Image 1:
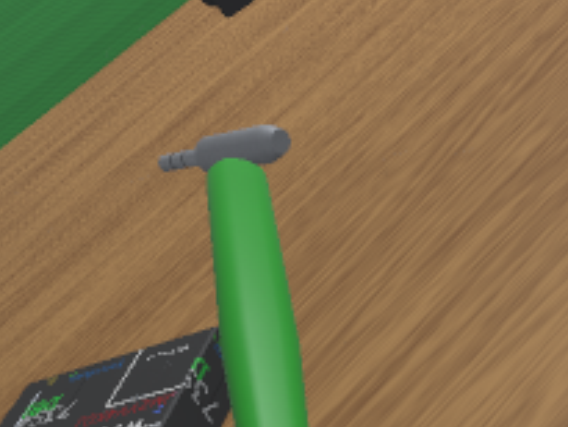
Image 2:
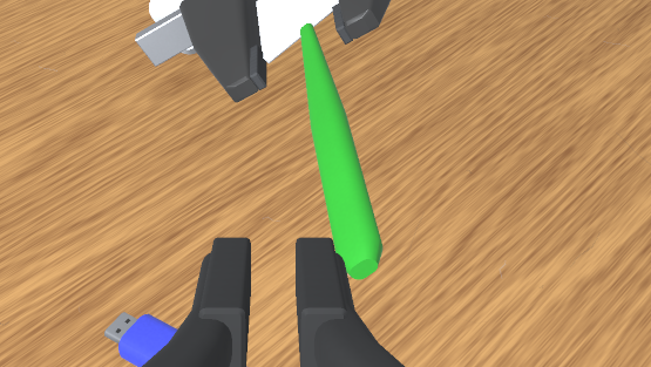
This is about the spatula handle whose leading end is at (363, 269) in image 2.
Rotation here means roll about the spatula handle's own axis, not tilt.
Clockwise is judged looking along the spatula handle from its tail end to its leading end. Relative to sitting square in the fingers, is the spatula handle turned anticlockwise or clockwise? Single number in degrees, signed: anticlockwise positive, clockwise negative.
-10
